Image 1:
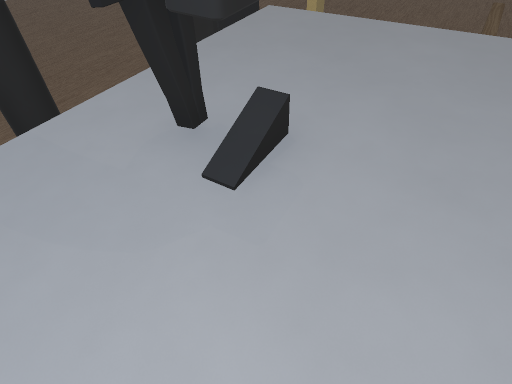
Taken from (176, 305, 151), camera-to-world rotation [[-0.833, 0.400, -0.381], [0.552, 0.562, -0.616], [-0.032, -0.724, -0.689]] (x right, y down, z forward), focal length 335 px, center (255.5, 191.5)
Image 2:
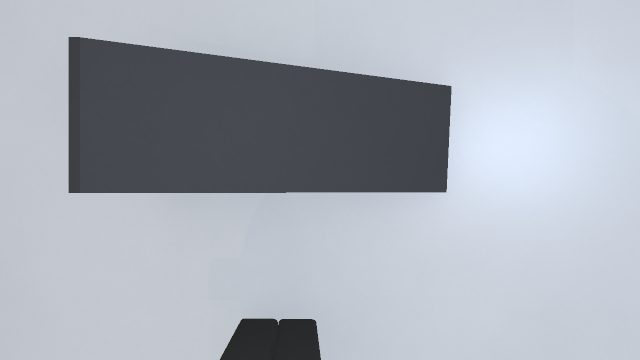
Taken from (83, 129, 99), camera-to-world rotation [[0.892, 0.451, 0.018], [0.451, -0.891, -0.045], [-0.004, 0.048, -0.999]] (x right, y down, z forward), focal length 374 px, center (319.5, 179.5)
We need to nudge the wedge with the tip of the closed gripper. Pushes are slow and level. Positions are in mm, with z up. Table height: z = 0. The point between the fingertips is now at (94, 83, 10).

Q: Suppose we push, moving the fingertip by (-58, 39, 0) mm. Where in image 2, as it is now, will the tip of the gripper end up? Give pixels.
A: (132, 101)

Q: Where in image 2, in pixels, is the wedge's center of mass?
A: (250, 130)

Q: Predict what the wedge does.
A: It slides, and turns clockwise by about 35° (seen from above).
